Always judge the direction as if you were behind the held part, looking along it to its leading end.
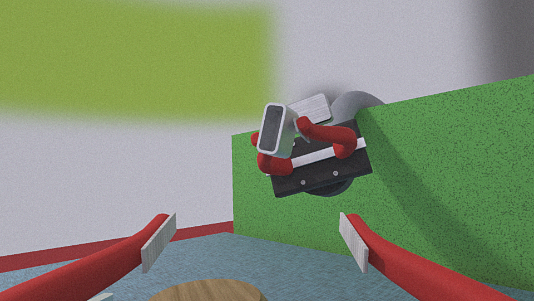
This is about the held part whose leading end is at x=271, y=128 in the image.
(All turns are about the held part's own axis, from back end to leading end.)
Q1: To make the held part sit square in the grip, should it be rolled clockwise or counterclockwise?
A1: clockwise
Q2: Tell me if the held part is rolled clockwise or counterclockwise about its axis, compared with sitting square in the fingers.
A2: counterclockwise
